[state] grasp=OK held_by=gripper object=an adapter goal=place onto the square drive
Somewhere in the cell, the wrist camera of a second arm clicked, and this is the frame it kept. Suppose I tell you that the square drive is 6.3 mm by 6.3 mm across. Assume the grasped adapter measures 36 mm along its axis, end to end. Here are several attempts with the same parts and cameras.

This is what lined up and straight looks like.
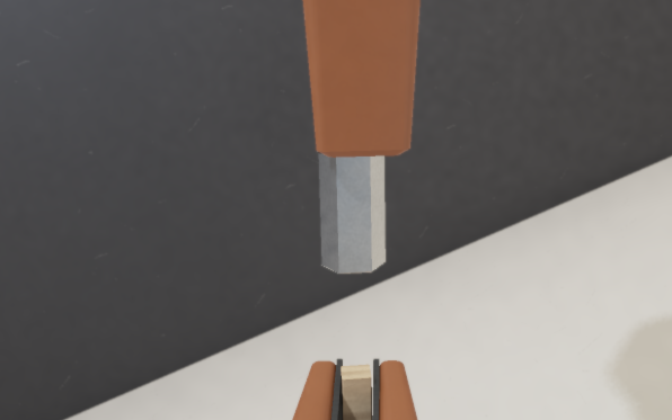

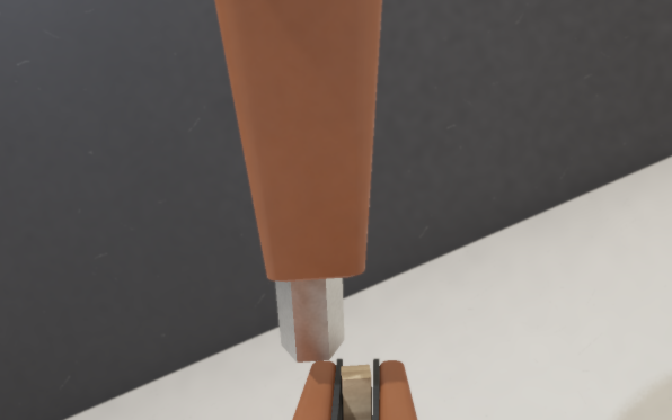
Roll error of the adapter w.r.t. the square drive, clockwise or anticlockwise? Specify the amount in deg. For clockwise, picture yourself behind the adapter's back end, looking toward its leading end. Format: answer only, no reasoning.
0°

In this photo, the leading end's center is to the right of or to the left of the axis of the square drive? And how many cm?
0.91 cm left
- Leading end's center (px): [313, 343]
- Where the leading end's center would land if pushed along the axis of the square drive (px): [314, 375]
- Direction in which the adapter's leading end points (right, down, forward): [-0.02, 0.89, 0.46]
